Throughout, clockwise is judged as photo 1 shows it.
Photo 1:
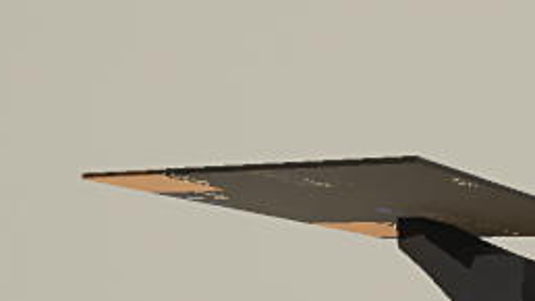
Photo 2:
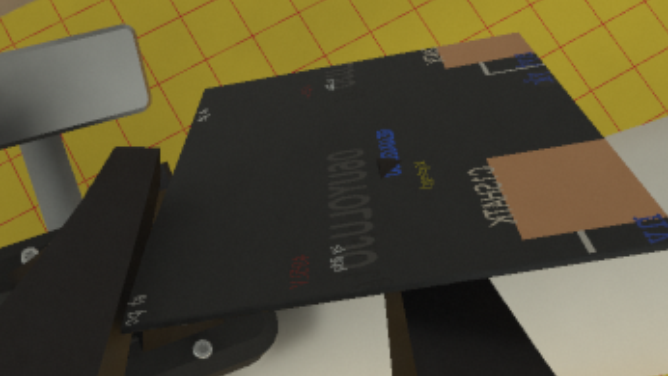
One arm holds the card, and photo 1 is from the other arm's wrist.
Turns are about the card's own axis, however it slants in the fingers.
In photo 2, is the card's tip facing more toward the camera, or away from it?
Away
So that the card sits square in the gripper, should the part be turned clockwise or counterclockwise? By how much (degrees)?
Counterclockwise, 14°
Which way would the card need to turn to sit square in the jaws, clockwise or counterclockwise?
Counterclockwise
